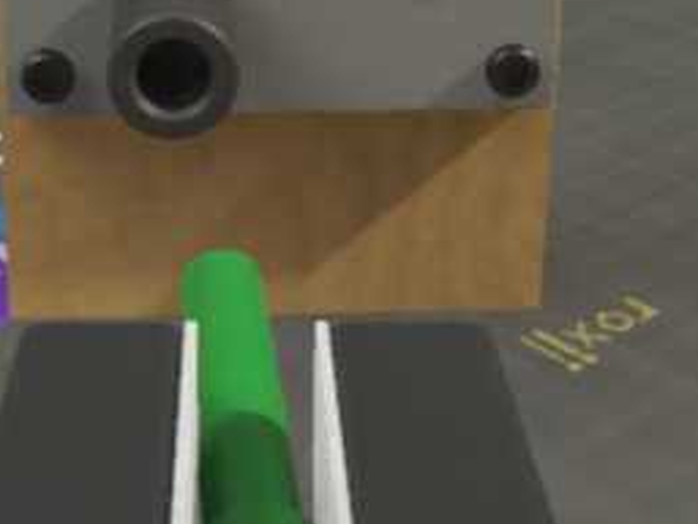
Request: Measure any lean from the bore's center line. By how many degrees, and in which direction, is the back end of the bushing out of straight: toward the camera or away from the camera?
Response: 5°, away from the camera
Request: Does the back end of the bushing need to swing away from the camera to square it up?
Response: No
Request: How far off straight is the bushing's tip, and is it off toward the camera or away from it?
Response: 5°, toward the camera
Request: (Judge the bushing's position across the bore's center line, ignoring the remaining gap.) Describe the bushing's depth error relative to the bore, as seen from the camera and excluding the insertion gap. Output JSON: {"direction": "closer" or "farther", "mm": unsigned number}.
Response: {"direction": "farther", "mm": 1.5}
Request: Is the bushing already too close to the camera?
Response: No
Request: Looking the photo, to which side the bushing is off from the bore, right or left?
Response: Right
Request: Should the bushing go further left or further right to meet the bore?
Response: left
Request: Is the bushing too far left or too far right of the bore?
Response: right
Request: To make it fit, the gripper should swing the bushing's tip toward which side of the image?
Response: Right
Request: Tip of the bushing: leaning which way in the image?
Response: Left
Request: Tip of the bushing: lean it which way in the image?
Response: Right
